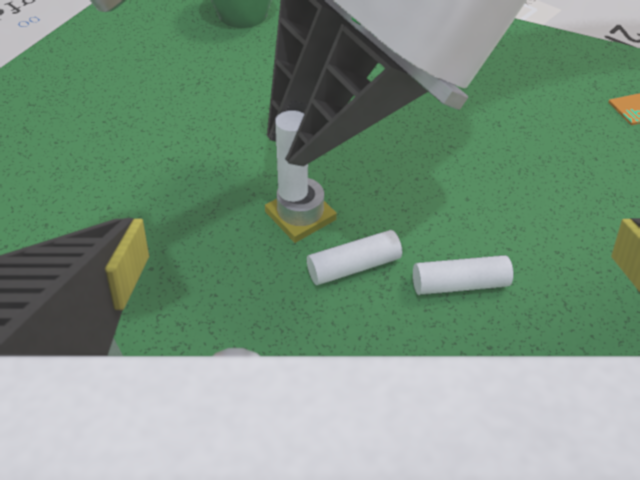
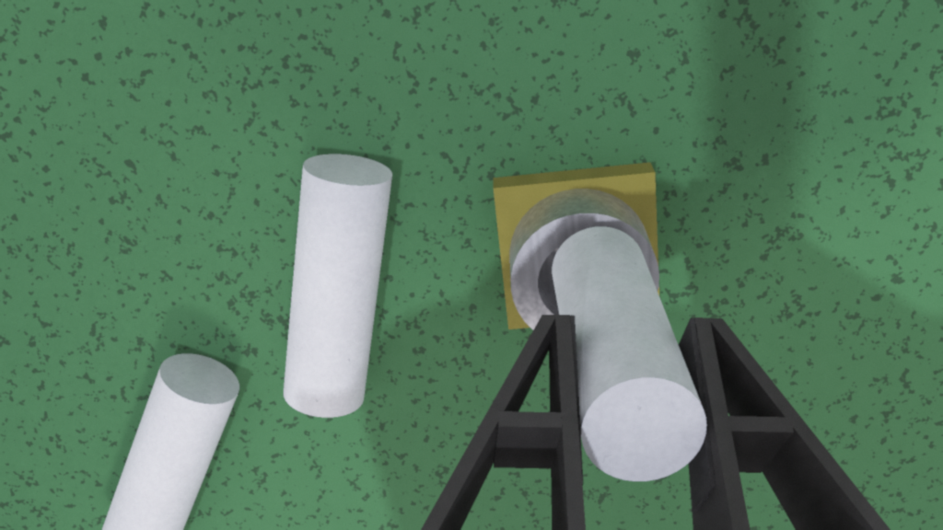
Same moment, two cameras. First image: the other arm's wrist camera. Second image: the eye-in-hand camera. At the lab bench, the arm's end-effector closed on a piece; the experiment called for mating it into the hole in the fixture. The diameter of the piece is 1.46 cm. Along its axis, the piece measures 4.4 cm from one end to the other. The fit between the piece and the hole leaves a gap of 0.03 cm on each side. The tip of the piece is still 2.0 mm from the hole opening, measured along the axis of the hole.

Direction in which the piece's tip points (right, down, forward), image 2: [0.00, -0.43, 0.90]
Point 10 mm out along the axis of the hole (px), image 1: (300, 179)
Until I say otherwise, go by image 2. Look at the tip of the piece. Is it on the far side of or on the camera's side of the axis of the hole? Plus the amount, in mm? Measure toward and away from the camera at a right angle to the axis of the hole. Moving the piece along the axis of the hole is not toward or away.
Camera's side, 2.7 mm
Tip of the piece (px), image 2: (598, 269)
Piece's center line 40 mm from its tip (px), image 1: (292, 127)
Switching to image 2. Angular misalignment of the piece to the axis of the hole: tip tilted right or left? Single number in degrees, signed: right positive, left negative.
-1
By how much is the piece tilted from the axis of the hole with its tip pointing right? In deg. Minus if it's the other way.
-1
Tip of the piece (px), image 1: (293, 191)
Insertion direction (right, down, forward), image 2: [0.02, -0.41, 0.91]
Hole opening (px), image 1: (300, 193)
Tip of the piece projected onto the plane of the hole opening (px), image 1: (293, 193)
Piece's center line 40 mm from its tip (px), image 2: (638, 412)
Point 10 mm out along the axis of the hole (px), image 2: (590, 310)
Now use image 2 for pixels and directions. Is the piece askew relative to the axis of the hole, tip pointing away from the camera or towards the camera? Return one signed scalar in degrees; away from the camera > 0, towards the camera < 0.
-1
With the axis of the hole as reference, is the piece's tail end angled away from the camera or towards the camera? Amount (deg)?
Away, 1 degree
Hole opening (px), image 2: (584, 282)
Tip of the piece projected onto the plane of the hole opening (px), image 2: (597, 263)
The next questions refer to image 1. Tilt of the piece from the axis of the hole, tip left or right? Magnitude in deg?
0 degrees
